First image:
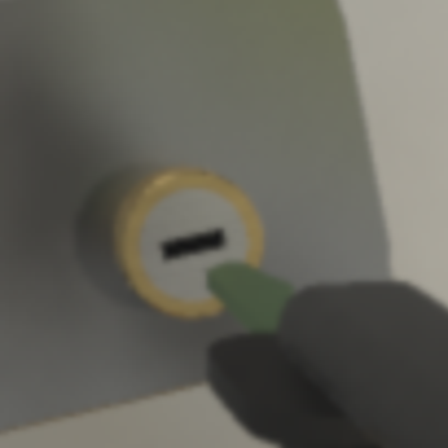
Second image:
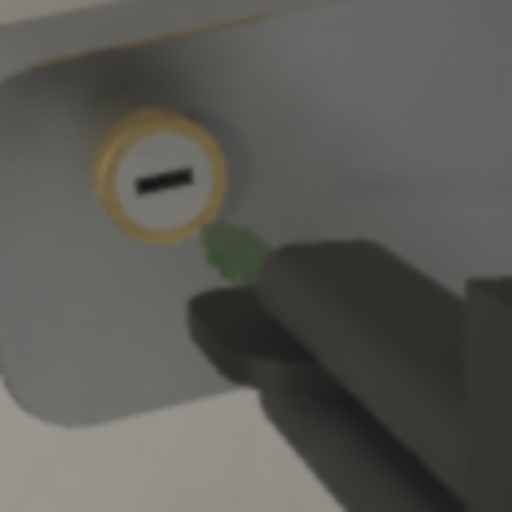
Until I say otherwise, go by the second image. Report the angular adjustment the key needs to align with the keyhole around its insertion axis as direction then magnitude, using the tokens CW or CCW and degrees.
CCW 9.5

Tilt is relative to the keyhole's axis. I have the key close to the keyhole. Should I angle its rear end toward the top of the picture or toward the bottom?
Bottom
